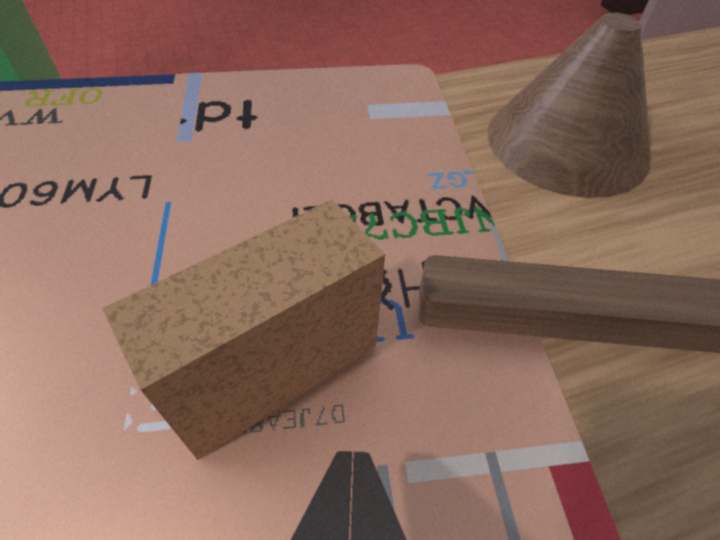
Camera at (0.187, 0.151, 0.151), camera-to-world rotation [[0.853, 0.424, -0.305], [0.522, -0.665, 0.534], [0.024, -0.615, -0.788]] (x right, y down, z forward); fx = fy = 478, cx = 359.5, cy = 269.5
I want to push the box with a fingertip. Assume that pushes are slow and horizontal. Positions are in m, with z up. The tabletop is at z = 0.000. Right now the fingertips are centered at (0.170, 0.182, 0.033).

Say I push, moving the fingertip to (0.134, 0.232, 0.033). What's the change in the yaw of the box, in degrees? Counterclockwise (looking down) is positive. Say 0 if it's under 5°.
27

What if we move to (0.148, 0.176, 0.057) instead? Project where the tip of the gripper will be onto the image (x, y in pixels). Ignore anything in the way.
(251, 391)

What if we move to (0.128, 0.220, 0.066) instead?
(295, 199)
